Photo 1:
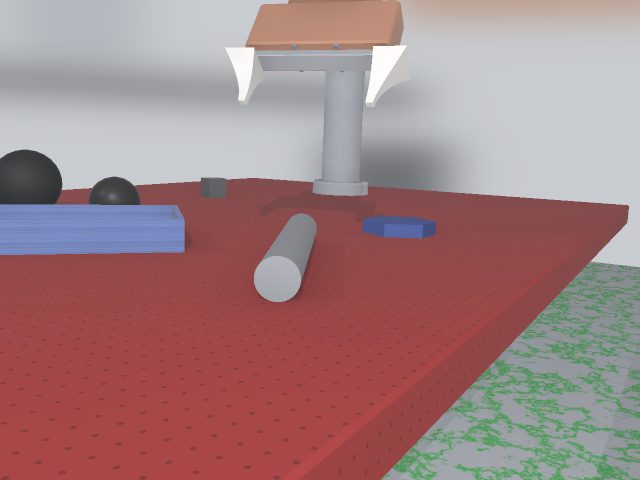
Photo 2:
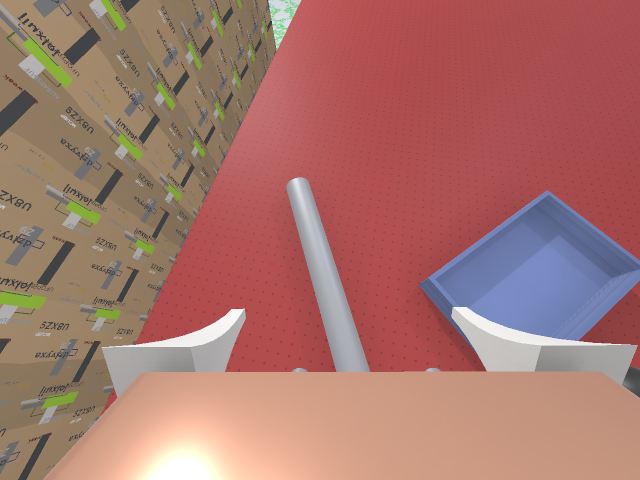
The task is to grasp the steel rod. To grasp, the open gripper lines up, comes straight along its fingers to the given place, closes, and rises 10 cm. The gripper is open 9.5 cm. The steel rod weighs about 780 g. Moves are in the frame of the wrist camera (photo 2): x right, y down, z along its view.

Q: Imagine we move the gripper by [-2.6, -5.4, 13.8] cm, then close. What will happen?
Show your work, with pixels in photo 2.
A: Open fingertips: [261, 220] and [352, 219]
Their height above the table: 1.0 cm
Way in: clear.
The fingers overlap it by 2.2 cm from their tips.
Width at the pads: 2.8 cm
Once gripped, the pads press on it about 20° from head-on.
Weight: about 780 g
Center of mass: [322, 267]
That's more twist than the pads can resist.
Answer: It swings in the fingers, since they grip too far from its center of mass.

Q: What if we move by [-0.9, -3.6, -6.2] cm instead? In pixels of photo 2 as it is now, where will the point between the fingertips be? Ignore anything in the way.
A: [338, 226]

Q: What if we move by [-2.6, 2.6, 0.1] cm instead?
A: [291, 366]

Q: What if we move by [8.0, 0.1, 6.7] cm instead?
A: [444, 286]

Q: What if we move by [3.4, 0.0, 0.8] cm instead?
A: [414, 307]

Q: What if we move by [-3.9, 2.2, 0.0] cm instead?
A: [263, 360]

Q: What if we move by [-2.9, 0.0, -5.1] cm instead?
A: [254, 375]

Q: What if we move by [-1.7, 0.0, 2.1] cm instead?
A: [311, 301]
